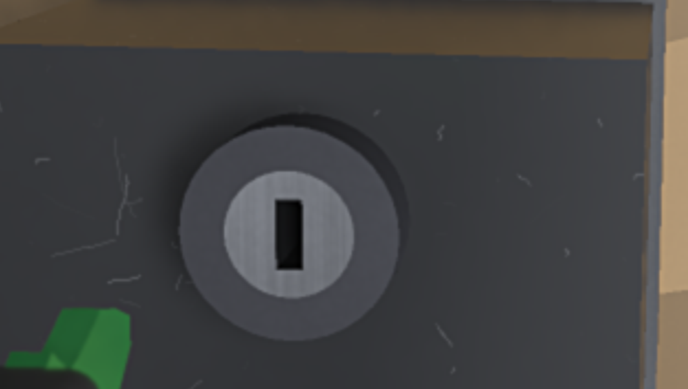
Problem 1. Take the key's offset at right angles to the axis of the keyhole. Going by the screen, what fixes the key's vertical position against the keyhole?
Bring it lower
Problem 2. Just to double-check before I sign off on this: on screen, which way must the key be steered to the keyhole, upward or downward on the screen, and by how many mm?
Downward, 8 mm
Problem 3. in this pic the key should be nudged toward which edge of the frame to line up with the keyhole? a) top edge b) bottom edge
b
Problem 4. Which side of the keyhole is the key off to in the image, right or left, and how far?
Right, 1 mm
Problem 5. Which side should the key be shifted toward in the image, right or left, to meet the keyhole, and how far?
Left, 1 mm
